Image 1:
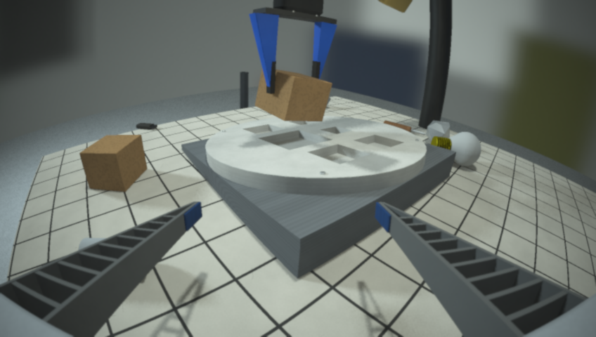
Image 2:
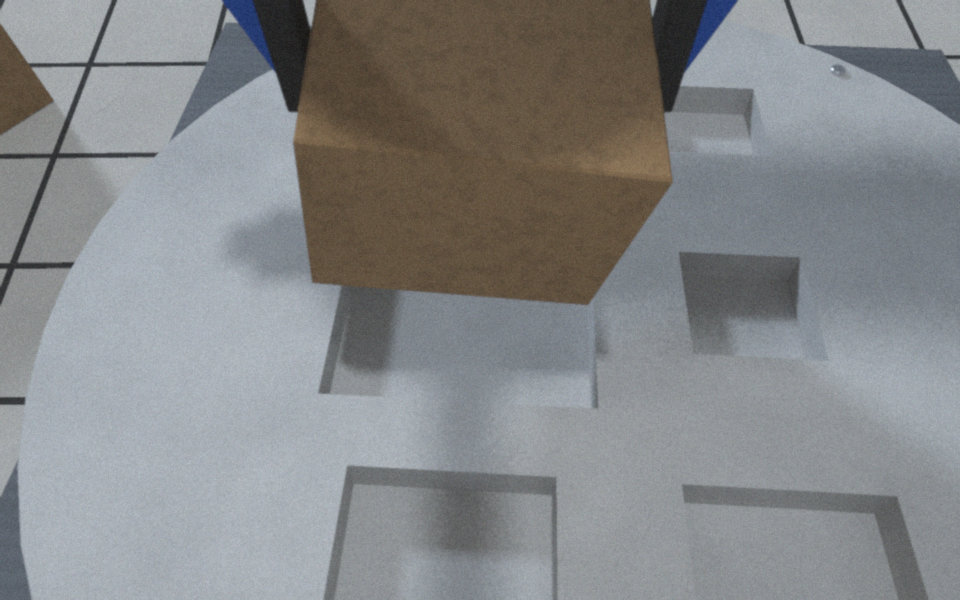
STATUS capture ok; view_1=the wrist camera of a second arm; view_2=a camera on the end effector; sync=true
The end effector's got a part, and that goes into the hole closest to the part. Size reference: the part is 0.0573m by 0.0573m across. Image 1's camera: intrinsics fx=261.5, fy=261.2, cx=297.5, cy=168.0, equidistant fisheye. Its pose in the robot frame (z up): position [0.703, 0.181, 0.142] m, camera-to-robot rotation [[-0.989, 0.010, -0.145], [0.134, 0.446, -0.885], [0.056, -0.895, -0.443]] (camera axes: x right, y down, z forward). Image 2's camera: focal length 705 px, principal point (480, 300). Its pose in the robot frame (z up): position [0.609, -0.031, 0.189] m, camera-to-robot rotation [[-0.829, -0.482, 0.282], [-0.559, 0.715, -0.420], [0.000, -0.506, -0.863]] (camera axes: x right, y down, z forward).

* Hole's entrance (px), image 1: (294, 138)
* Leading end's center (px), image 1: (288, 113)
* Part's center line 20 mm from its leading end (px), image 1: (292, 96)
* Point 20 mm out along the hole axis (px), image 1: (294, 121)
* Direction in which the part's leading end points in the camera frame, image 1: [-0.22, 0.89, 0.40]
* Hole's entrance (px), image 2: (466, 289)
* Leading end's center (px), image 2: (457, 180)
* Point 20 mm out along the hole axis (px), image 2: (466, 236)
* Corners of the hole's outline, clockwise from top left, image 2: (361, 193), (588, 204), (598, 408), (317, 393)
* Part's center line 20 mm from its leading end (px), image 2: (469, 123)
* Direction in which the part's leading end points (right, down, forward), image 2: [-0.15, 0.42, 0.89]
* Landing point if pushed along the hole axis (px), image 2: (459, 263)
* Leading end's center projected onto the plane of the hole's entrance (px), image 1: (288, 137)
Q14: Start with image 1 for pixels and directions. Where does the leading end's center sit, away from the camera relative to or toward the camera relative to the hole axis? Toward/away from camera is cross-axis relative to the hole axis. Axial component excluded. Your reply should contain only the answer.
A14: Away
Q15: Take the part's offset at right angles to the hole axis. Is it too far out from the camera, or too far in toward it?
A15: Too far out from the camera, 5.1 mm.
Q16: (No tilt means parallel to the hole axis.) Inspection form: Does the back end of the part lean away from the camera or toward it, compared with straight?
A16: The back end leans 3° toward the camera.
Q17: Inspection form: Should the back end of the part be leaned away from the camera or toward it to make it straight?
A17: The back end should be leaned 3° away from the camera.
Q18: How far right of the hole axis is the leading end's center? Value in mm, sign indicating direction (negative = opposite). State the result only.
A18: -6.9
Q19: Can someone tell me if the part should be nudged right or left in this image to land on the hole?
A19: It should be nudged right.
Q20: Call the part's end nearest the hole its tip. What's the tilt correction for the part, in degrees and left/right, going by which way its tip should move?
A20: 13° right
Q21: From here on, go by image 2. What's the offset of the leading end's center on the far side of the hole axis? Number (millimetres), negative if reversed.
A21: 8.4
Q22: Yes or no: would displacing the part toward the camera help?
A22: Yes
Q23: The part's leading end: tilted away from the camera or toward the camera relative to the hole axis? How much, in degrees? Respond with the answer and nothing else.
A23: 11° away
